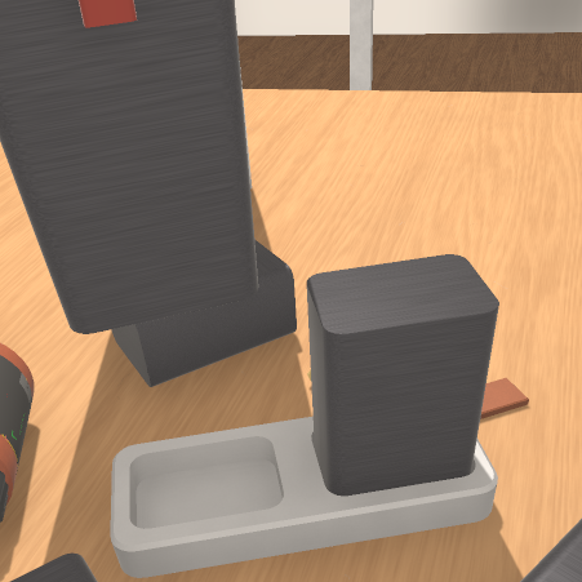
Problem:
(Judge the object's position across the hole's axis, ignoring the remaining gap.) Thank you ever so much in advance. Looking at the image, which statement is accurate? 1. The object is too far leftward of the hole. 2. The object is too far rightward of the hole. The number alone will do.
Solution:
1
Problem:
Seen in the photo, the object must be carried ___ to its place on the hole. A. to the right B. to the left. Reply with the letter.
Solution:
A
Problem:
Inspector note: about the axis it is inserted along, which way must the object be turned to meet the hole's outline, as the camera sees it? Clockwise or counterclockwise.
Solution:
clockwise
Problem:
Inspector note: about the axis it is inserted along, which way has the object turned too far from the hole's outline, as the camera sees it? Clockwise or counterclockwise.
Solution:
counterclockwise
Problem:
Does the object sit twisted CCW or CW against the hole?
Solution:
It sits twisted 6.0° CCW.
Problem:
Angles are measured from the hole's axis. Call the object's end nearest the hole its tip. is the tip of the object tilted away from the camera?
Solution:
yes
